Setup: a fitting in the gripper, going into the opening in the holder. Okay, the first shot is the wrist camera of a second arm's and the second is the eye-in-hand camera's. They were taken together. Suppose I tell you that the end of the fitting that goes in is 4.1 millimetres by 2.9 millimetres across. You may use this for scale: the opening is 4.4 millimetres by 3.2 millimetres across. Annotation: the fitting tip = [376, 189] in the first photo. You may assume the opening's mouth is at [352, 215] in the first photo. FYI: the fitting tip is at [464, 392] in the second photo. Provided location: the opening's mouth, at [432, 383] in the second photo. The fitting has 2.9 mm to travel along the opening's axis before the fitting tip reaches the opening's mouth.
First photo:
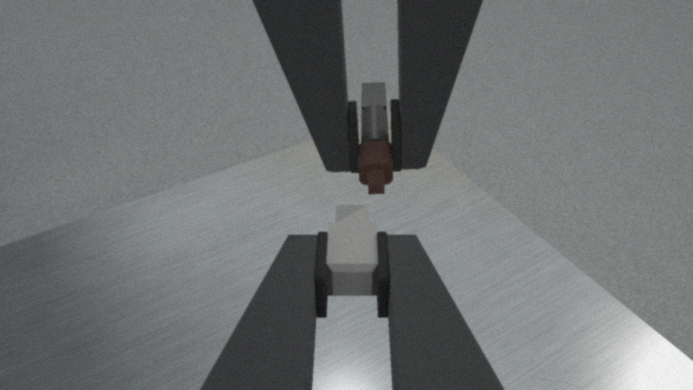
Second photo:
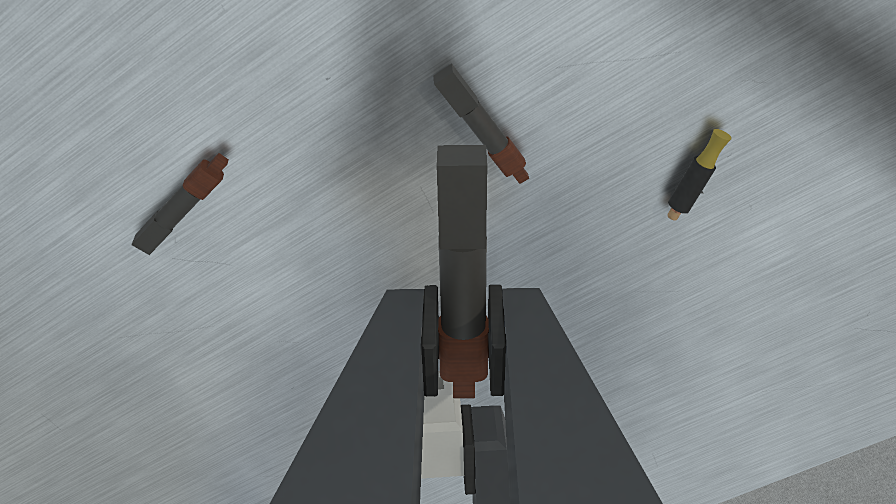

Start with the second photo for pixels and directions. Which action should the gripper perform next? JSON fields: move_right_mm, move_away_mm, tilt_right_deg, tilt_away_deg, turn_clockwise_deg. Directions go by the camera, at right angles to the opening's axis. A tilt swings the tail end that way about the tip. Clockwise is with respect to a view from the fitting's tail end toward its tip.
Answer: {"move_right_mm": -6.0, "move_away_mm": 5.8, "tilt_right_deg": -1, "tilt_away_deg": 2, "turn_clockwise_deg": -3}
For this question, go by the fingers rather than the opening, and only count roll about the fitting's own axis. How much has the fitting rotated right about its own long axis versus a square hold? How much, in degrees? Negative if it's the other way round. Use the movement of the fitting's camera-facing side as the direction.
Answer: 0
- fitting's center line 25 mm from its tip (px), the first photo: [374, 136]
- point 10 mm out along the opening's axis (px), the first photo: [352, 192]
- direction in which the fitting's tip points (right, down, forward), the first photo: [-0.01, 0.61, -0.79]
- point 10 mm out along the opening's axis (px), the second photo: [429, 345]
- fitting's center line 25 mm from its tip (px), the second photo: [463, 291]
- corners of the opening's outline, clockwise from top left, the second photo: [421, 378], [443, 377], [443, 388], [421, 390]
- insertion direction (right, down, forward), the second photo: [0.03, 0.81, 0.59]
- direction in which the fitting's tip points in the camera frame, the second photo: [0.01, 0.79, 0.61]
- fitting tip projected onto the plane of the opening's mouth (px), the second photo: [464, 403]
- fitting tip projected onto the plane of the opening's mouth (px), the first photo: [376, 196]
